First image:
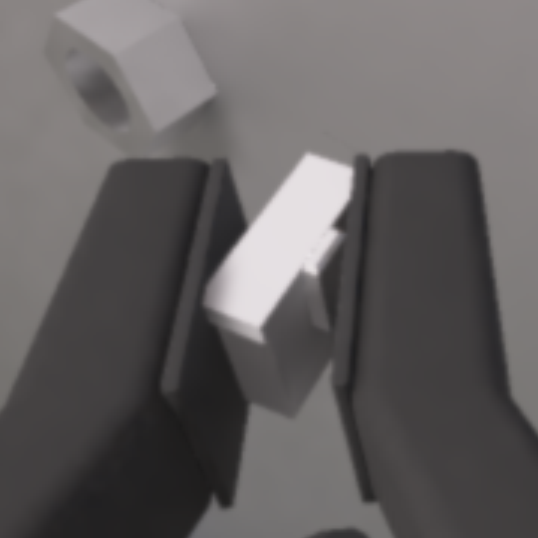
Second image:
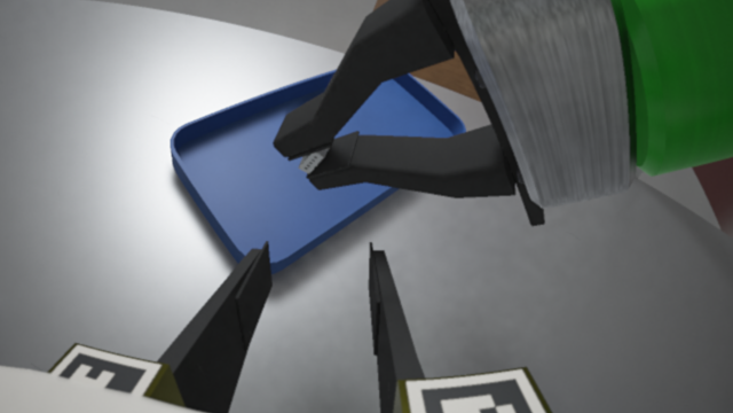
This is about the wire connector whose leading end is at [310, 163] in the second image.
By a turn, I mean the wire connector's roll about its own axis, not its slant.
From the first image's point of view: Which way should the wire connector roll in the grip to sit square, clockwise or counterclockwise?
Counterclockwise
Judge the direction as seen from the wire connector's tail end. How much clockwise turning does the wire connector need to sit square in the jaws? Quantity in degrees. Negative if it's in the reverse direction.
-25
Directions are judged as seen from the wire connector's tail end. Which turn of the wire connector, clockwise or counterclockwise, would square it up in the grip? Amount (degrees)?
Counterclockwise, 25°
